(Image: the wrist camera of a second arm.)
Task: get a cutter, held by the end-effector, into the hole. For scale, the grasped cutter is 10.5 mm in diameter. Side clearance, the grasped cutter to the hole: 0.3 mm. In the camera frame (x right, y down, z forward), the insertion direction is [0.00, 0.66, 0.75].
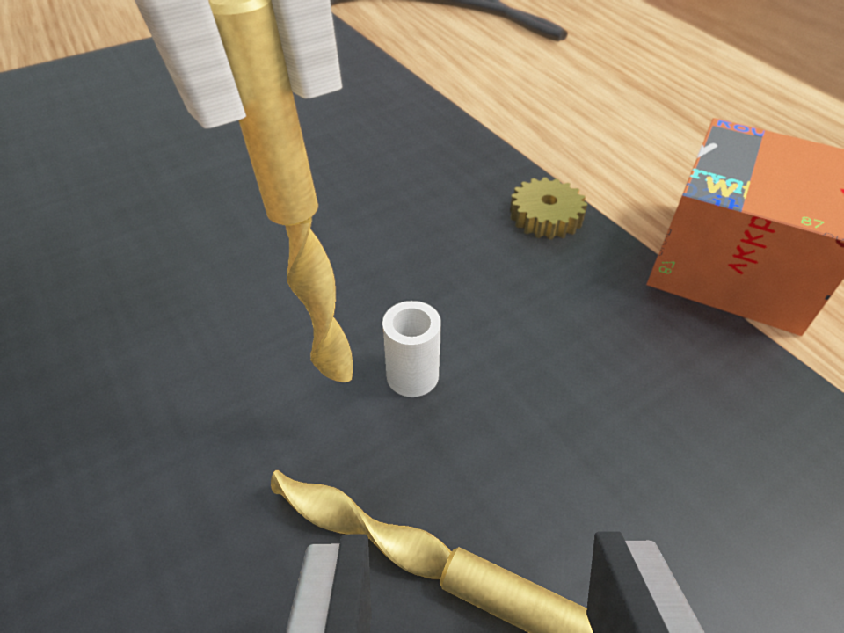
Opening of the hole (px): (411, 322)
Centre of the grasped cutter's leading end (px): (335, 372)
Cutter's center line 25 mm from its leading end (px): (317, 304)
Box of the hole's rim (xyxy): [392, 308, 430, 336]
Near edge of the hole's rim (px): (413, 336)
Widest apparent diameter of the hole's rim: 38 px
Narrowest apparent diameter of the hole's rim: 29 px
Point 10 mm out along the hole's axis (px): (411, 298)
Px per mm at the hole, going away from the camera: 2.6
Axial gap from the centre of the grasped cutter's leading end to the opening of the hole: 0.0019 m
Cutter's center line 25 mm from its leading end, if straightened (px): (324, 308)
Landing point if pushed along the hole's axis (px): (336, 377)
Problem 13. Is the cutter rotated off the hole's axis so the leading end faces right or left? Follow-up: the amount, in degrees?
3.7° right
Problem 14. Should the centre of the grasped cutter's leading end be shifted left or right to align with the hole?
Right
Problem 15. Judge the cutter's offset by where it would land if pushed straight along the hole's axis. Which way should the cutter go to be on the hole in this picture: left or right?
right
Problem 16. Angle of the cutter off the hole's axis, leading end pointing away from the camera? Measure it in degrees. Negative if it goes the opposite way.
-4.2
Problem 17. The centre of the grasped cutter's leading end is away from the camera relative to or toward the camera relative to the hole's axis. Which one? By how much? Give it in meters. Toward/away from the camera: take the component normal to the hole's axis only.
0.0172 m toward
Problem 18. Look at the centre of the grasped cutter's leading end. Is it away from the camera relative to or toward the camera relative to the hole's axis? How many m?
0.0172 m toward
